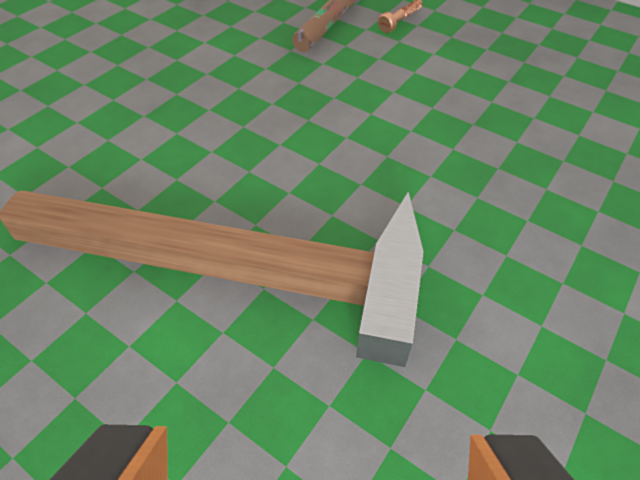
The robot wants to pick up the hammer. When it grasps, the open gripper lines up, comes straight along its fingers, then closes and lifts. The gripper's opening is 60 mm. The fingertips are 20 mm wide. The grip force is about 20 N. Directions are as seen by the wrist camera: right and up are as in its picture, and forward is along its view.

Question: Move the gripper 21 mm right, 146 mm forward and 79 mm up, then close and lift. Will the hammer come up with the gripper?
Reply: No.
